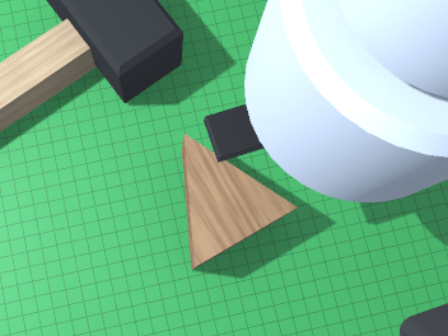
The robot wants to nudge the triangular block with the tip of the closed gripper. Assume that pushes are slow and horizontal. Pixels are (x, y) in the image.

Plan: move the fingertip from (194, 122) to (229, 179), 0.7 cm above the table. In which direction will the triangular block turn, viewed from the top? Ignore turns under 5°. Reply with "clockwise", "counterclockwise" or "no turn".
no turn
